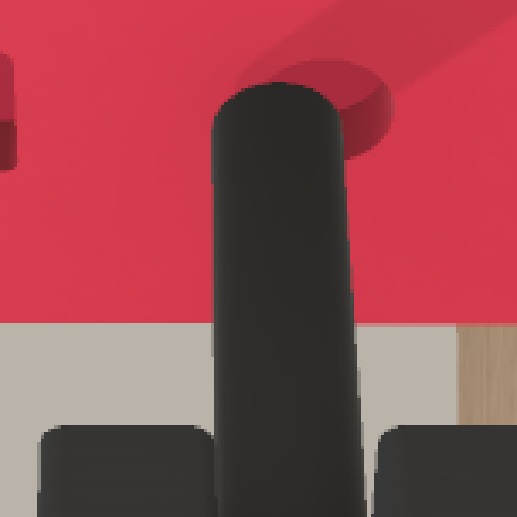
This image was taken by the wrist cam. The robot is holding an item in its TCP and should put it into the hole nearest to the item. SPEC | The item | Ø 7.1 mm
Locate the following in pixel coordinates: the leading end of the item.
x=276, y=127
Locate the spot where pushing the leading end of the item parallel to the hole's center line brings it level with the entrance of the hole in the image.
x=275, y=110
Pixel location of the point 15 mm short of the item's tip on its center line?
x=283, y=323
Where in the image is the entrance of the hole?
x=323, y=112
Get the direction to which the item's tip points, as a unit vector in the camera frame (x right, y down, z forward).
[0.08, -0.68, 0.73]
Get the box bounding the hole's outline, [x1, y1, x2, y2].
[252, 59, 394, 163]
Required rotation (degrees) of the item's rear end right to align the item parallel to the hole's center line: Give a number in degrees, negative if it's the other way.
0.1
